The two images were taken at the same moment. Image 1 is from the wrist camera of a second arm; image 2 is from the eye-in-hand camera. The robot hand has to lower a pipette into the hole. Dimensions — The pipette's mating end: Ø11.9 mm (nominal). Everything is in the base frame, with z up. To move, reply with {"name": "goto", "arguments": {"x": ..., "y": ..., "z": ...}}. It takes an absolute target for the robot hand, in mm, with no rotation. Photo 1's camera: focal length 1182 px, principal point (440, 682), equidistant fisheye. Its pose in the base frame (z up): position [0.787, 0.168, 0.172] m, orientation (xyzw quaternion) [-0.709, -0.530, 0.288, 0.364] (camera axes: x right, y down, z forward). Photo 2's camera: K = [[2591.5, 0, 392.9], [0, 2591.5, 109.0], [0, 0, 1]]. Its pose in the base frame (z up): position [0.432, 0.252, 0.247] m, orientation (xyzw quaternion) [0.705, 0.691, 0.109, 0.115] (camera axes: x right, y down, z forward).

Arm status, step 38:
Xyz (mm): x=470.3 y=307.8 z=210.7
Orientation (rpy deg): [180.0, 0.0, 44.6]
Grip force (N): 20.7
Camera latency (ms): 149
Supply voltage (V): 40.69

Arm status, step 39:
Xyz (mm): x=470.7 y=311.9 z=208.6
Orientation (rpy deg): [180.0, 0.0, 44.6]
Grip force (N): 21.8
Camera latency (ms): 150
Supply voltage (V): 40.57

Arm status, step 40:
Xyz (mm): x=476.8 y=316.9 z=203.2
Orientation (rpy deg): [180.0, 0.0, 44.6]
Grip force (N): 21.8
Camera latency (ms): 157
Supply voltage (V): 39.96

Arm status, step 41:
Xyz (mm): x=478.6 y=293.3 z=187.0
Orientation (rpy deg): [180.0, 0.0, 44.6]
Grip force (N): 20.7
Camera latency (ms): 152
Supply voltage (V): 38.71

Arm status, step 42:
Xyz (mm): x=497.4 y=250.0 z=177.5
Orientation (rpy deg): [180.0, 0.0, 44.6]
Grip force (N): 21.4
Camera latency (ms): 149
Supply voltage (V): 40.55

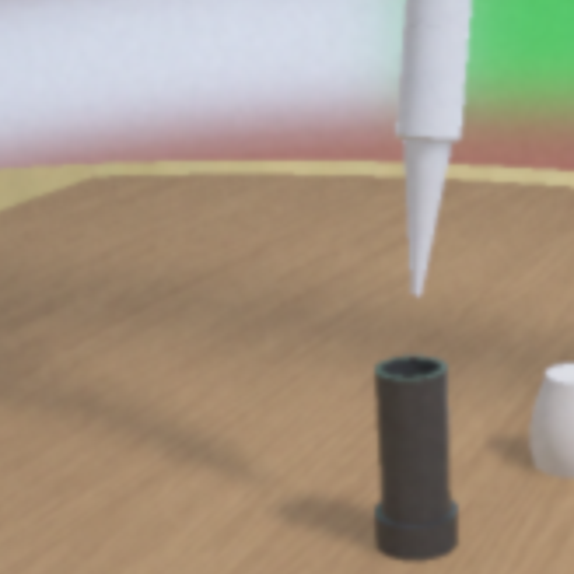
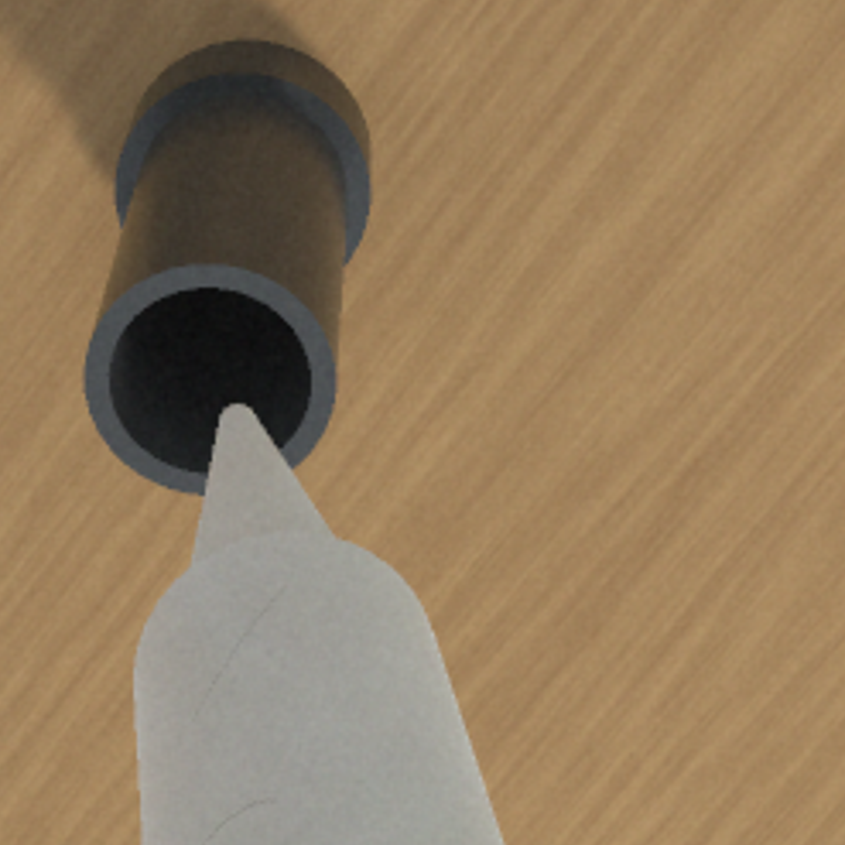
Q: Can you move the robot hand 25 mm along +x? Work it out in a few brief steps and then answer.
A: Now at x=497.4 y=250.0 z=177.5
Move by x=25.0 y=0.0 z=0.0
x: 497.4 + 25.0 = 522.4
y: 250.0 + 0.0 = 250.0
z: 177.5 + 0.0 = 177.5
Final answer: {"name": "goto", "arguments": {"x": 522.4, "y": 250.0, "z": 177.5}}

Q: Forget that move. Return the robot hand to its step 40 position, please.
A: {"name": "goto", "arguments": {"x": 476.8, "y": 316.9, "z": 203.2}}
